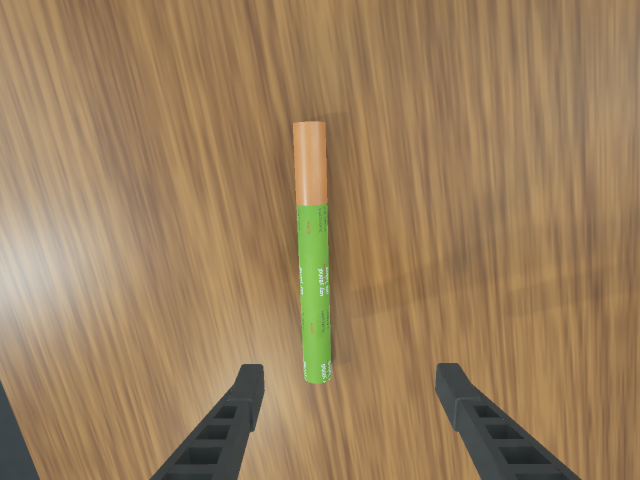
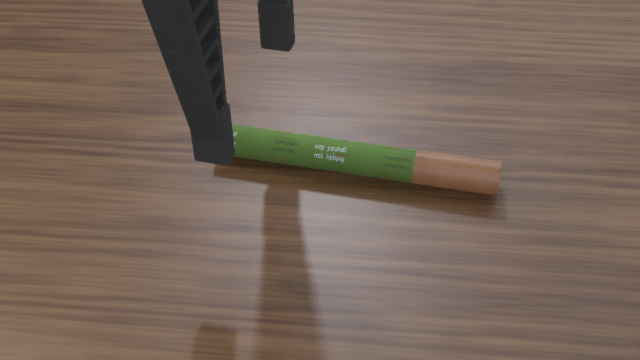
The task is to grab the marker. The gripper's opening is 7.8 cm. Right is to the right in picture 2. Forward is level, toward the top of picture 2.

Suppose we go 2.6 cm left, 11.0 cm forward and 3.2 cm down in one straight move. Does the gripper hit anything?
No.
